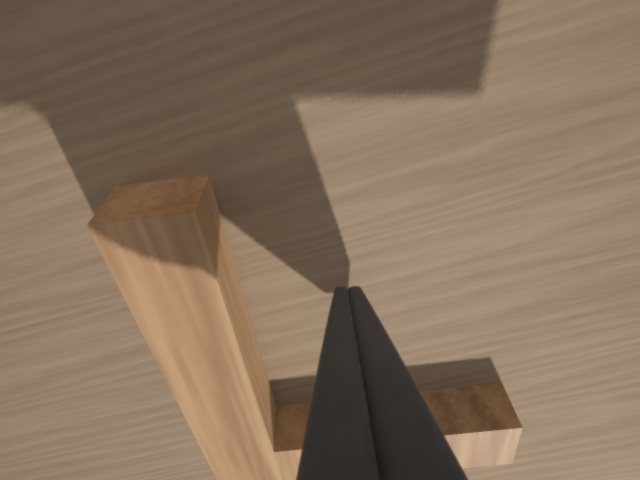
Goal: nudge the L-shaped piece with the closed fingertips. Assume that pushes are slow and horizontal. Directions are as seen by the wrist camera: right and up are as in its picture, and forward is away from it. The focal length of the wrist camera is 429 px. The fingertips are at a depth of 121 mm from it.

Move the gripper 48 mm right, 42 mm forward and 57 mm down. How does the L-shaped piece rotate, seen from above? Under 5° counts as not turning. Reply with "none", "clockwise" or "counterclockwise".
clockwise

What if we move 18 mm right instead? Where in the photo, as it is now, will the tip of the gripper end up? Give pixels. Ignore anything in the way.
[410, 300]
